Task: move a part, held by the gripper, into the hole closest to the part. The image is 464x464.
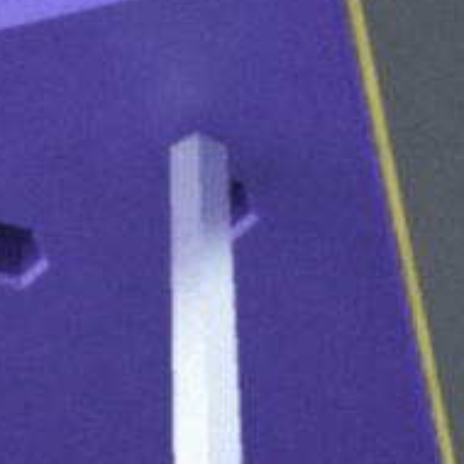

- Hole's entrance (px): [217, 209]
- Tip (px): [198, 158]
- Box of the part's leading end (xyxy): [170, 132, 226, 184]
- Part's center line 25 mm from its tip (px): [206, 413]
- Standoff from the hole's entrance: 1 mm
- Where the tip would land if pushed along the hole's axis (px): [198, 148]
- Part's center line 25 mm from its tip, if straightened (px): [206, 412]

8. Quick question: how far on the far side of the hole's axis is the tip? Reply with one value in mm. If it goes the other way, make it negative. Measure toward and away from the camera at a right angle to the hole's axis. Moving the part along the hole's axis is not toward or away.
-5

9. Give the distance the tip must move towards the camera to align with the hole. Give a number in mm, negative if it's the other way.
-5

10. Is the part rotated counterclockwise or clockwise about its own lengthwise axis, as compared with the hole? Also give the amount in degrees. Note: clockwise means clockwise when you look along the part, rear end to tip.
Clockwise, 14°

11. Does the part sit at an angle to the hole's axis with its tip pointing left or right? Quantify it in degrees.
0°
